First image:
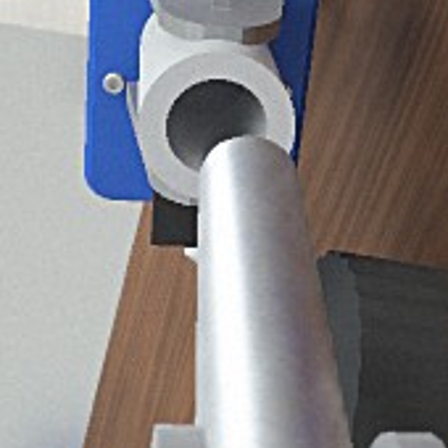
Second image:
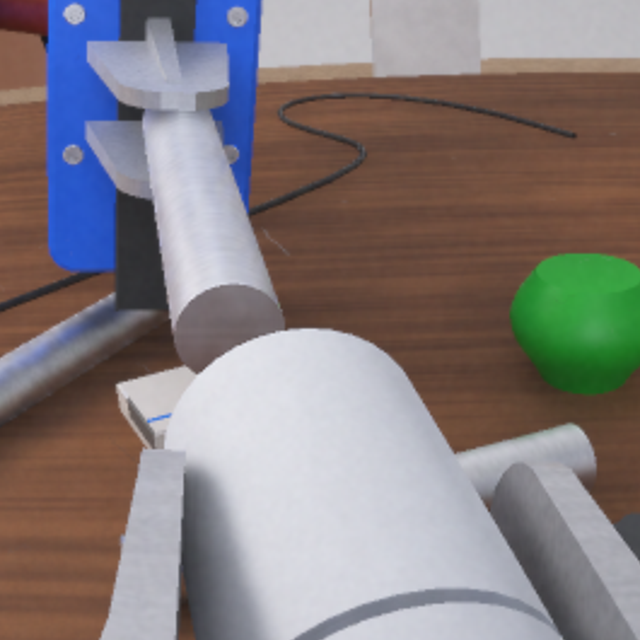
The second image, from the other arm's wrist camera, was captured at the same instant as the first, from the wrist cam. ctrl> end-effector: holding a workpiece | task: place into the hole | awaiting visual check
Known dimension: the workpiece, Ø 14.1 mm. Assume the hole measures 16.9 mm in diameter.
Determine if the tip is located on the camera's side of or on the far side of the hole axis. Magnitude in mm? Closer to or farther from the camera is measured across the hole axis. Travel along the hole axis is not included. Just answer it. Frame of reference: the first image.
Camera's side, 1.0 mm
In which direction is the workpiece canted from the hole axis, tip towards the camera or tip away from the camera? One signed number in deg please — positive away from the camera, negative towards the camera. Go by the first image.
-1
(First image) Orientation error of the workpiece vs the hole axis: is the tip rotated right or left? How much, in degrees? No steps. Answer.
Right, 3°
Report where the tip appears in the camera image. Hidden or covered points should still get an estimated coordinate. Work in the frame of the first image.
(248, 183)
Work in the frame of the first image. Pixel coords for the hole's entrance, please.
(216, 127)
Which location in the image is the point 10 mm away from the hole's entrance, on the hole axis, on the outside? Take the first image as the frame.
(220, 147)
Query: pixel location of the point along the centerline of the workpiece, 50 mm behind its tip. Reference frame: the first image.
(266, 371)
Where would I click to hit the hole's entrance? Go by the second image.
(295, 447)
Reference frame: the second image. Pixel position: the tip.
(230, 334)
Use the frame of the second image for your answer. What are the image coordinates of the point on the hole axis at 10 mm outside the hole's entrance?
(276, 396)
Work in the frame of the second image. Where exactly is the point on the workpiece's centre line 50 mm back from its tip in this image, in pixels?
(194, 189)
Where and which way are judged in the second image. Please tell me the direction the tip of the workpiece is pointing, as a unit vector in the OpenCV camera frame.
[0.13, 0.51, -0.85]
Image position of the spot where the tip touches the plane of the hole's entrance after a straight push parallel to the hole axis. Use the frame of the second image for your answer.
(275, 469)
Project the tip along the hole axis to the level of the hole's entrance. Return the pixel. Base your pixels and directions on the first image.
(233, 118)
